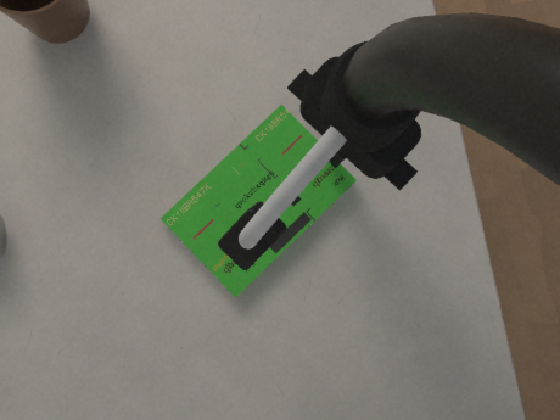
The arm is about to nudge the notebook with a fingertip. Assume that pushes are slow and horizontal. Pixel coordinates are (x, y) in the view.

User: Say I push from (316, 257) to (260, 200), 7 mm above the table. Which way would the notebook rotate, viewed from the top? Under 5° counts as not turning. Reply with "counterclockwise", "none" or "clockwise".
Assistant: none
